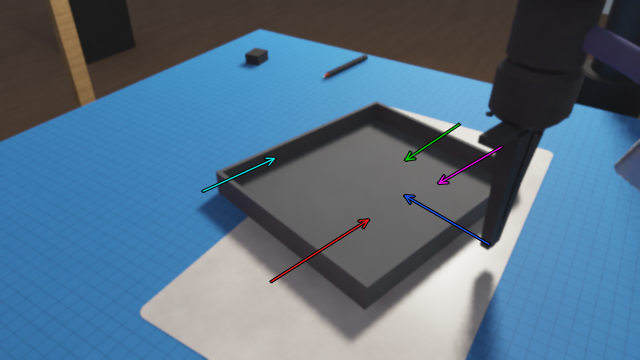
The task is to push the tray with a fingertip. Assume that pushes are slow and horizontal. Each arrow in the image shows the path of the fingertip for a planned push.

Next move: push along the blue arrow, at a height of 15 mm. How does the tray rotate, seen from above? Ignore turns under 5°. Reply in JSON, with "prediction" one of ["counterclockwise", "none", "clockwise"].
{"prediction": "none"}
